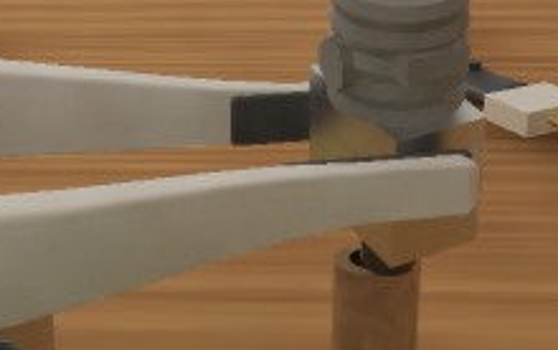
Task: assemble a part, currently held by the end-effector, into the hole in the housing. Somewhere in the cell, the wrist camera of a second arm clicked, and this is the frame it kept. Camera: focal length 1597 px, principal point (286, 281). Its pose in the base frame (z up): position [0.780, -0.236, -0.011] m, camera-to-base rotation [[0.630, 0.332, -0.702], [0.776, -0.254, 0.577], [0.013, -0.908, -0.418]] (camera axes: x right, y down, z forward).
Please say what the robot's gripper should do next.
Tilt the part's tail end 12° to the far side, pivoting on its leading end. Shift the part 2 mm left and 3 mm to the far side. Then guide it straight in.
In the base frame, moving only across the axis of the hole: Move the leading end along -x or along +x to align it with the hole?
-x
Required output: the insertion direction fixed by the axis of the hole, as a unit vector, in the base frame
[0.00, 0.00, -1.00]
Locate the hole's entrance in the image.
(377, 258)
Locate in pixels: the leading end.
(388, 260)
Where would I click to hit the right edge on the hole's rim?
(406, 259)
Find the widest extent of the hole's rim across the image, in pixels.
57
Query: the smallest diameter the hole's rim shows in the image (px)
23
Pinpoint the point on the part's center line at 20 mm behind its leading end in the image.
(393, 158)
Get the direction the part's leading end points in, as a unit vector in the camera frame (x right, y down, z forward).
[0.00, 0.80, 0.60]
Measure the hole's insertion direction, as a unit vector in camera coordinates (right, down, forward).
[-0.01, 0.91, 0.42]
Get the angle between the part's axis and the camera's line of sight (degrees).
54
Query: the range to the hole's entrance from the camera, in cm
26.9 cm
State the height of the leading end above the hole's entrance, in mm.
1
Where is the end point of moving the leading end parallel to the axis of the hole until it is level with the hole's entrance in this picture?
(388, 266)
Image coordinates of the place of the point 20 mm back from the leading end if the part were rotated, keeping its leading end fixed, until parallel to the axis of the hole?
(393, 146)
